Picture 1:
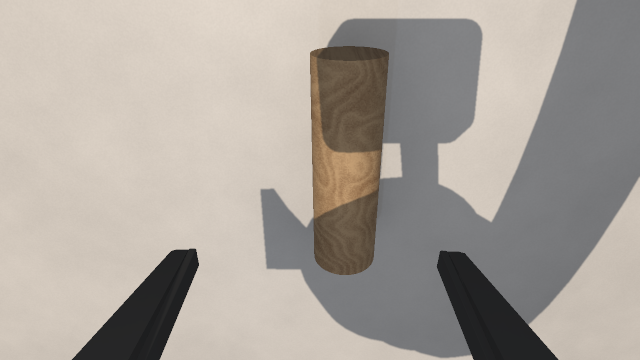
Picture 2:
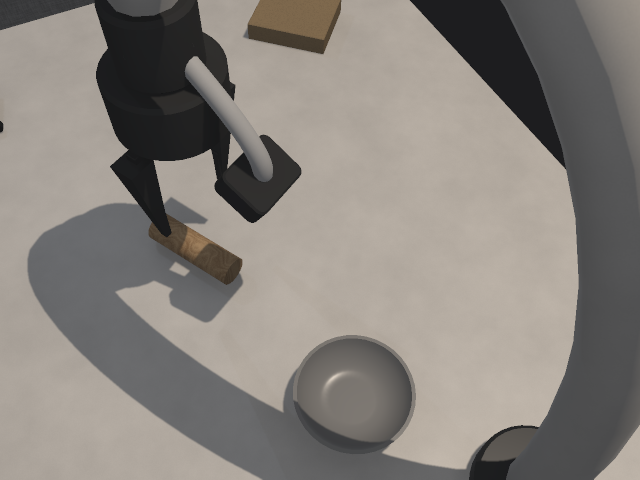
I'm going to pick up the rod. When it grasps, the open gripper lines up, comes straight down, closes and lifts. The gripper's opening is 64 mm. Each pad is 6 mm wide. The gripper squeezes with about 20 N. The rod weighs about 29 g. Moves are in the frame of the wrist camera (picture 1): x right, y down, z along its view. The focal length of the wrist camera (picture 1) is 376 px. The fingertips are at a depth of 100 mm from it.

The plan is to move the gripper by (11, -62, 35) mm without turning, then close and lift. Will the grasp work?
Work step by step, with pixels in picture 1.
Open fingertips: (261, 65) and (438, 67)
Their height above the table: 6 mm
Way in: clear.
The fingers overlap it by 20 mm from their tips.
Width at the pads: 26 mm
Once gripped, the pads press on it head-on.
Weight: about 29 g
Center of mass: (346, 167), 38 mm horizontally from the middle of where it's gripped
The pads can hold that.
Answer: Yes.

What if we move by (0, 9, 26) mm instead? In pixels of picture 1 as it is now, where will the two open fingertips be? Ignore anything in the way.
(223, 265) and (413, 267)

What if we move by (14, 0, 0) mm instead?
(248, 255) and (488, 257)

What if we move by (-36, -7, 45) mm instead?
(142, 214) and (308, 215)

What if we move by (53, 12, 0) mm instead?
(397, 300) and (636, 302)
